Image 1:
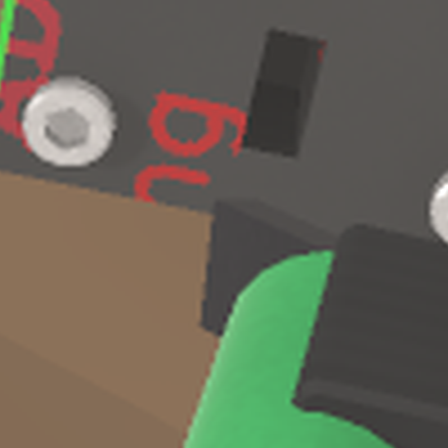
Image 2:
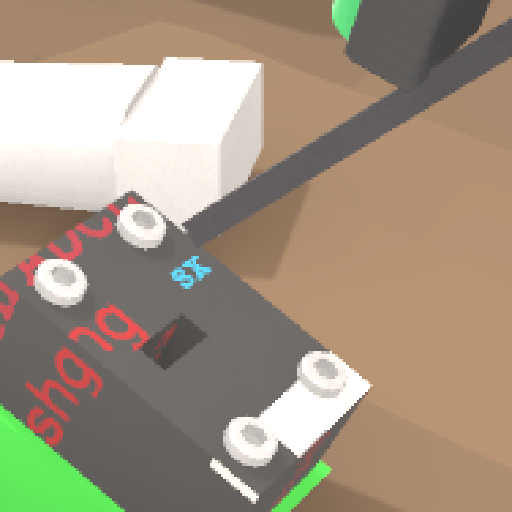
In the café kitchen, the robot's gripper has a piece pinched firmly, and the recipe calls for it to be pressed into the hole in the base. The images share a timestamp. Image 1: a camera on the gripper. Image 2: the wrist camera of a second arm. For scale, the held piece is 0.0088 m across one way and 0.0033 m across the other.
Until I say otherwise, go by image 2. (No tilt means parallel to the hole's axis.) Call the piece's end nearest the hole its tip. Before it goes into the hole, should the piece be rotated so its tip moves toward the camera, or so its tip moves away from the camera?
It should be rotated so its tip moves away from the camera.
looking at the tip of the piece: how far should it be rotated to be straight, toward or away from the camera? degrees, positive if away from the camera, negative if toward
+11.6°
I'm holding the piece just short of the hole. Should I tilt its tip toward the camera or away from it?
Away from the camera.
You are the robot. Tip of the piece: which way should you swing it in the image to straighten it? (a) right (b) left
a
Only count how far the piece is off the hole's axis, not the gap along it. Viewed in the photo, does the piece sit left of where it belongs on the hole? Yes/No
Yes
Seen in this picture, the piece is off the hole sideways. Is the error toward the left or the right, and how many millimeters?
Toward the left, 3 mm
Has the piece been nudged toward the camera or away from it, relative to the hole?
Toward it
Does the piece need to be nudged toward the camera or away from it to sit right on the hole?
Away from it
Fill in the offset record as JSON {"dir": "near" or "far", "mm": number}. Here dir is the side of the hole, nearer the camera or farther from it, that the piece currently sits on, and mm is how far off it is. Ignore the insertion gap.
{"dir": "near", "mm": 3}
